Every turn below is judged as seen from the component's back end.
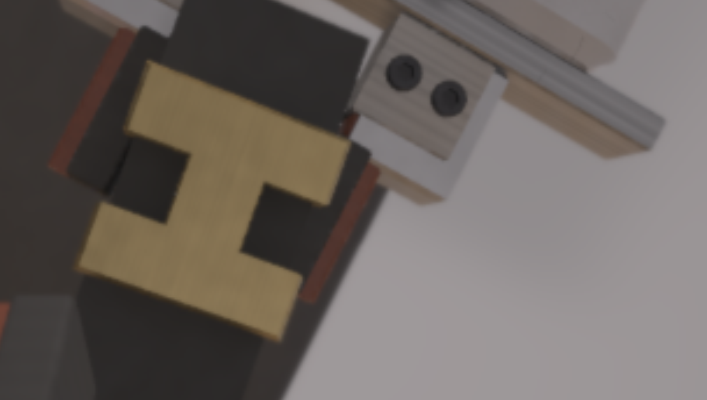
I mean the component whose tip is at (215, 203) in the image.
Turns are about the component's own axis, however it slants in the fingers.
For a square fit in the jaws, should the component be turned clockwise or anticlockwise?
Anticlockwise
